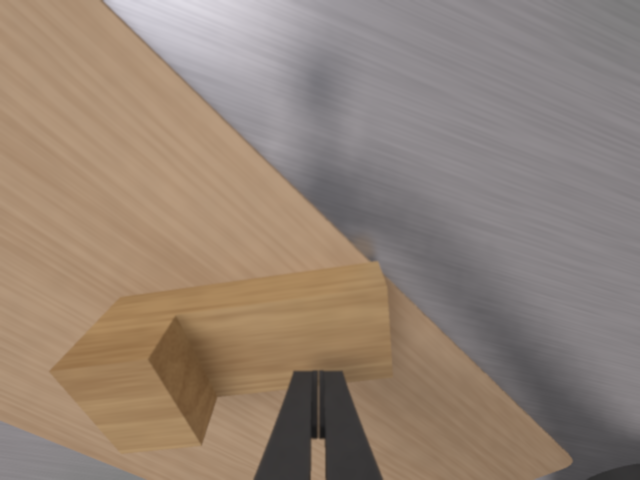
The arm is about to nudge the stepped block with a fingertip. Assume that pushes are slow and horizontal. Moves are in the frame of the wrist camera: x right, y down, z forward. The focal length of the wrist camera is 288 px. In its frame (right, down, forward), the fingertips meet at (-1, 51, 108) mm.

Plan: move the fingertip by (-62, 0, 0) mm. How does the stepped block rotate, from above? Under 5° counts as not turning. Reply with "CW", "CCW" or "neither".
neither

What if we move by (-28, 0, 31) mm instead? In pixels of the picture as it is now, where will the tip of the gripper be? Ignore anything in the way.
(260, 345)
